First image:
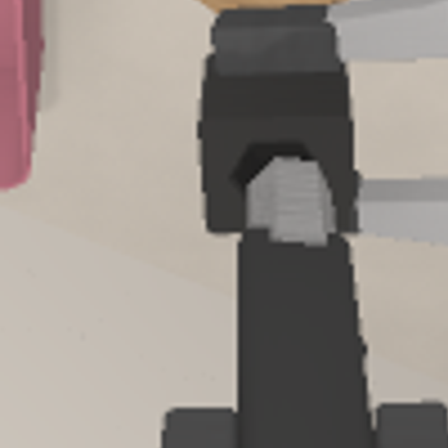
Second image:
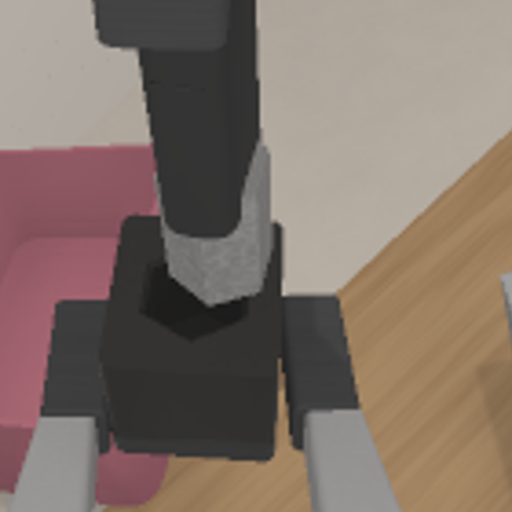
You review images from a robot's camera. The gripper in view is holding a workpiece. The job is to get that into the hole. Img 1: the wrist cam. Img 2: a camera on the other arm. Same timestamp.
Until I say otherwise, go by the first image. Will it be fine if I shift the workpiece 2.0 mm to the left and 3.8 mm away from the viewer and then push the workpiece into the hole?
No. Swing the workpiece's tail end 2 degrees toward the viewer, pivoting on its tip. Twist it 10 degrees anticlockwise, as seen from its tail end. Then make that move, and push it straight in.
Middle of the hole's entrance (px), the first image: (277, 177)
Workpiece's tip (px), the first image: (289, 187)
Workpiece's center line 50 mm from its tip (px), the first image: (304, 424)
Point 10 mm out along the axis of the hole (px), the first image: (277, 211)
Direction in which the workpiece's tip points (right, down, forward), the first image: [-0.05, -0.62, 0.78]
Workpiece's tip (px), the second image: (221, 264)
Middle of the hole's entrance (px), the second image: (195, 289)
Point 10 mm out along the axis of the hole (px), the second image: (193, 243)
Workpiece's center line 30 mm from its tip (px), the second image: (205, 91)
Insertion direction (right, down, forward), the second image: [0.04, 0.70, 0.71]
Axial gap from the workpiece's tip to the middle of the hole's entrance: 8.7 mm
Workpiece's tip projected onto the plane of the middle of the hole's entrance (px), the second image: (222, 304)
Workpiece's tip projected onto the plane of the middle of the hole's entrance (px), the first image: (289, 158)
